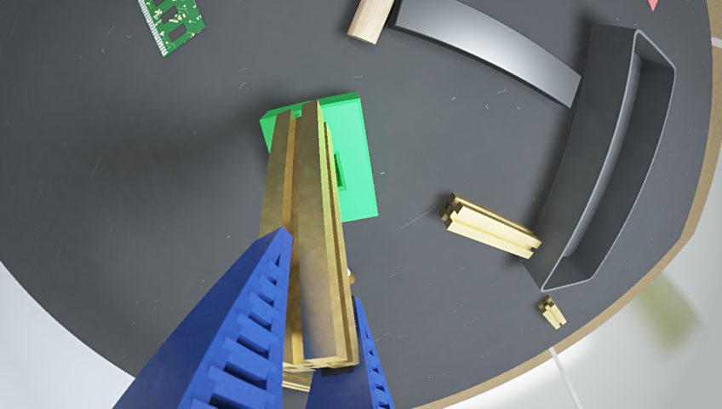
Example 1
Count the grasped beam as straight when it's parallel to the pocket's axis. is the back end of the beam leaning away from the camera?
yes
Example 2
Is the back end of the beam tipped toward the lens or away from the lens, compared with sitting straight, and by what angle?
Away from the lens, 16°
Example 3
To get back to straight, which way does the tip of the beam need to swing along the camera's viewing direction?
Away from the camera
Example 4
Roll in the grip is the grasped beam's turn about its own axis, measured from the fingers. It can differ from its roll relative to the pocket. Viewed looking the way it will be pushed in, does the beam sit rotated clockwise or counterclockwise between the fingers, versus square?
clockwise
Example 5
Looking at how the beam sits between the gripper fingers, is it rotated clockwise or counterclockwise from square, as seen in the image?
Clockwise
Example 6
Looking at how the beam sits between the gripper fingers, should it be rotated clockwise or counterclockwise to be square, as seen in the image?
Counterclockwise
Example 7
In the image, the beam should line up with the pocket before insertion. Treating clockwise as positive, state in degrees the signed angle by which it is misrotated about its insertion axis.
-7°
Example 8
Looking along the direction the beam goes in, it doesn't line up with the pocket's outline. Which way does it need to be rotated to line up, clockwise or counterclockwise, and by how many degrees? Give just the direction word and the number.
clockwise 7
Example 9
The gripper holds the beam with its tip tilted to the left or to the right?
The tip is tilted to the left.
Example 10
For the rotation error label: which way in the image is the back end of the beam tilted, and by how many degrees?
Right, 6°
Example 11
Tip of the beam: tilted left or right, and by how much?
Left by 6°
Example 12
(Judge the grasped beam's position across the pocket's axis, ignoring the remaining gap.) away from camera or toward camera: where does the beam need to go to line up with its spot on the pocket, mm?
away from camera, 30.2 mm
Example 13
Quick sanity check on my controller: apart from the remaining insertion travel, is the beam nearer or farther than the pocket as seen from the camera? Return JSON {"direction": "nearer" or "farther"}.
{"direction": "nearer"}
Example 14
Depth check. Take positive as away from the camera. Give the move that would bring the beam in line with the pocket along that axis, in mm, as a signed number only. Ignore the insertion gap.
+30.2
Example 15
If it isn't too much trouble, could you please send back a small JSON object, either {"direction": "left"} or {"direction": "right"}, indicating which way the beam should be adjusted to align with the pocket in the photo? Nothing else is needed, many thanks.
{"direction": "right"}
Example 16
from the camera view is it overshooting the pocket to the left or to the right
to the left
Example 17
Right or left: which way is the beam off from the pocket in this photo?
It's off to the left.
